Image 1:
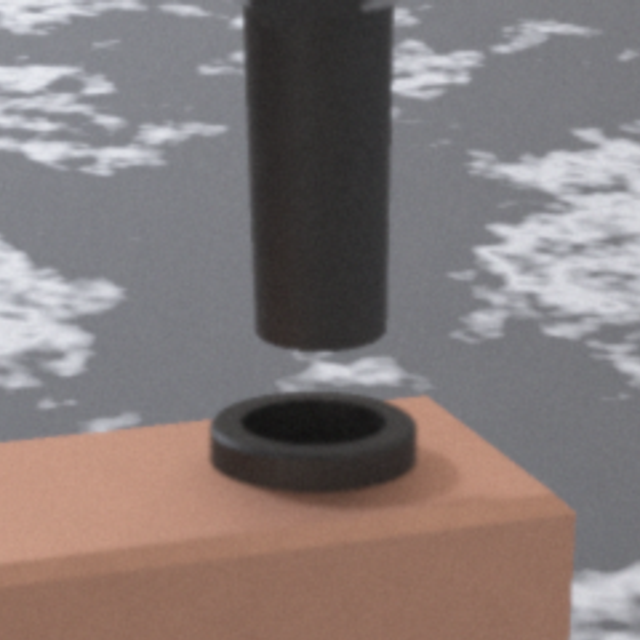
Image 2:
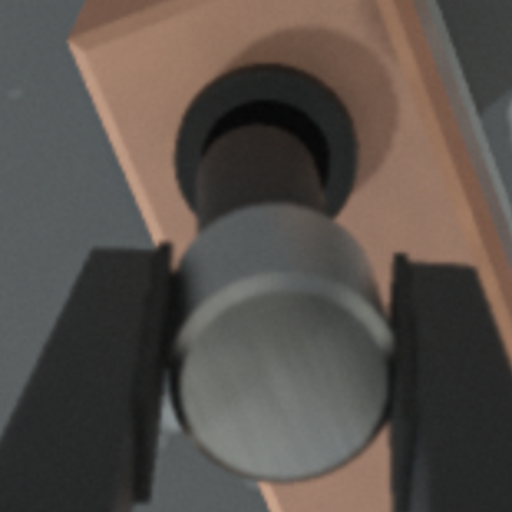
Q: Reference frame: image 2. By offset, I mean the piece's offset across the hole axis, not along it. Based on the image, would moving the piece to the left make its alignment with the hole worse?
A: Yes
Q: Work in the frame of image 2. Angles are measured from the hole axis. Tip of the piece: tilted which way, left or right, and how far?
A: 4° to the left
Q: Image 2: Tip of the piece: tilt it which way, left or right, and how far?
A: 4° to the right
